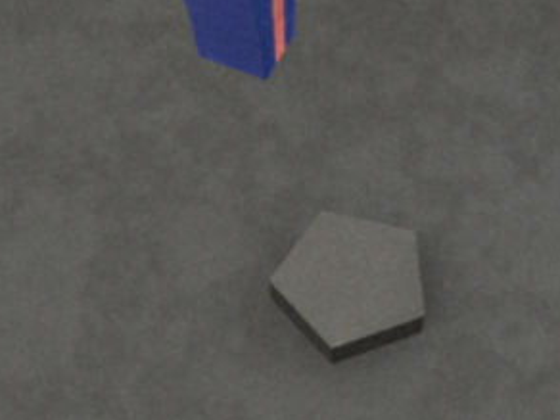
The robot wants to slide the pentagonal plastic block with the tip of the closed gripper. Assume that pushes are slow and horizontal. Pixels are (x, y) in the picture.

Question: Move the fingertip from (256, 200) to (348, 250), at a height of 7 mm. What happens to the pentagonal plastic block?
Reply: It slides, and turns clockwise by about 15° (seen from above).
